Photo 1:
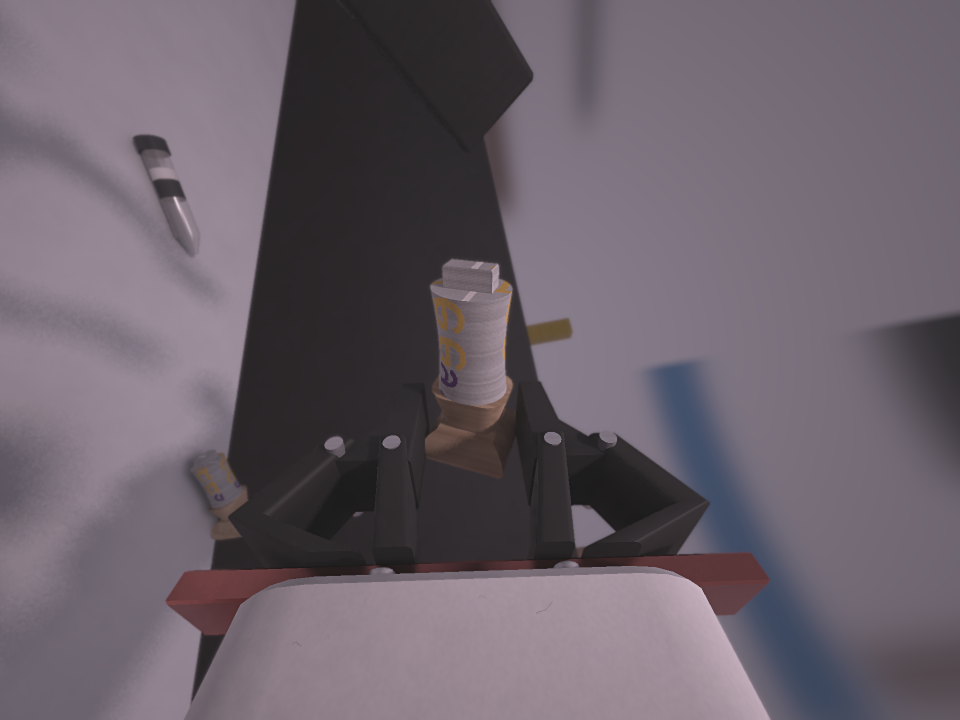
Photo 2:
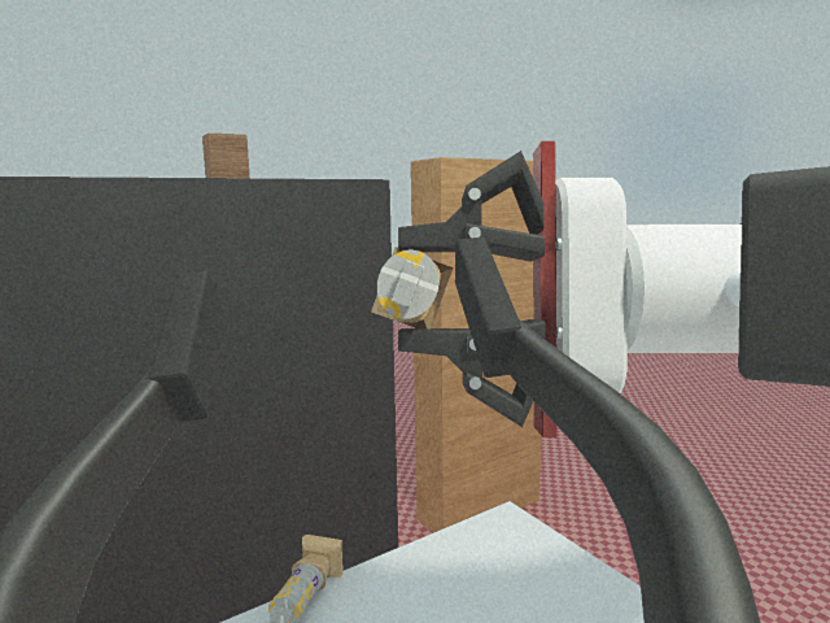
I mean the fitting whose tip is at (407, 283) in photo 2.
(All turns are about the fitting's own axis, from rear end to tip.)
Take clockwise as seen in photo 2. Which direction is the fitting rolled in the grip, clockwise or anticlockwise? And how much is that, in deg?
20 deg clockwise
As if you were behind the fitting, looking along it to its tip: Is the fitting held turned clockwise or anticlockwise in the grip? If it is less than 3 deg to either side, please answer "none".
Anticlockwise
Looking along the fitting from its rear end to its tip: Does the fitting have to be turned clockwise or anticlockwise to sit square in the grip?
Clockwise
